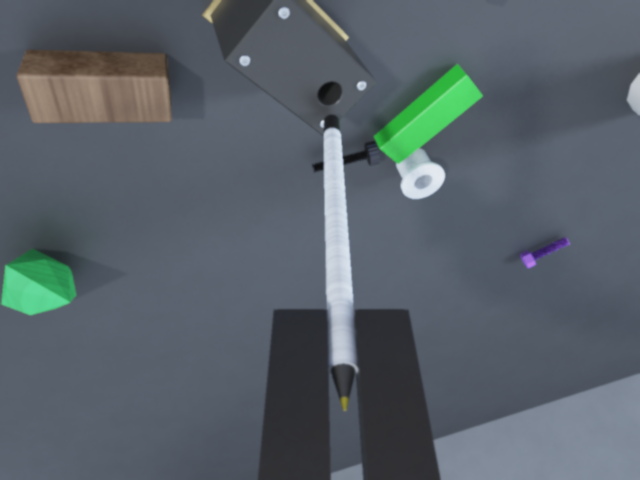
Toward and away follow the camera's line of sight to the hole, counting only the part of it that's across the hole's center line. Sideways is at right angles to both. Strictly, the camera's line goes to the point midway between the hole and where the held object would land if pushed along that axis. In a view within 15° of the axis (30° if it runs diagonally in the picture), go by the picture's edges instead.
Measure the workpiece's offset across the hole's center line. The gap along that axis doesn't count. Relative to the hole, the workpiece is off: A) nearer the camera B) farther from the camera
B
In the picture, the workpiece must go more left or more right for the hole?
More right
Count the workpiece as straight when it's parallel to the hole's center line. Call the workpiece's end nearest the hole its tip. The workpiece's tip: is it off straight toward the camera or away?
Away, by 12°.
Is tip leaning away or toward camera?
away
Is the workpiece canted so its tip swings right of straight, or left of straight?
Right
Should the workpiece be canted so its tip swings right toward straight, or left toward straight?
Left
